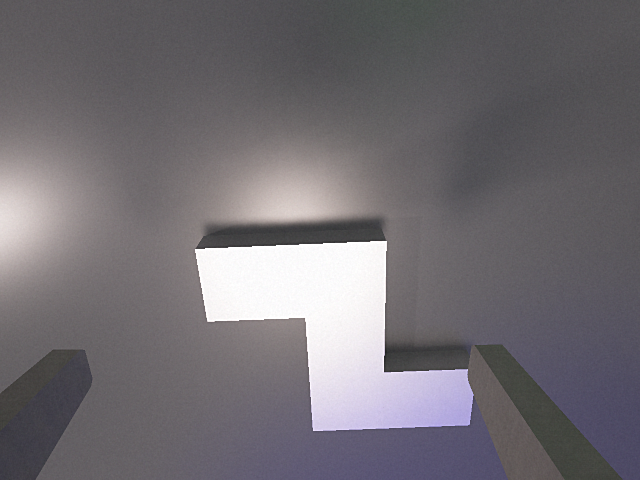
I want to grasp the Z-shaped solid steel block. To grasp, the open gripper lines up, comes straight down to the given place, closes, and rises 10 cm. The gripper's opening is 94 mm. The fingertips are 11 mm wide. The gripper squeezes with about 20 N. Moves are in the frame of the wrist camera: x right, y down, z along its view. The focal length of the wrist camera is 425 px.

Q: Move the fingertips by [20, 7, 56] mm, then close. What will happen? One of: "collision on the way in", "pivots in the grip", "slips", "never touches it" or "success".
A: success
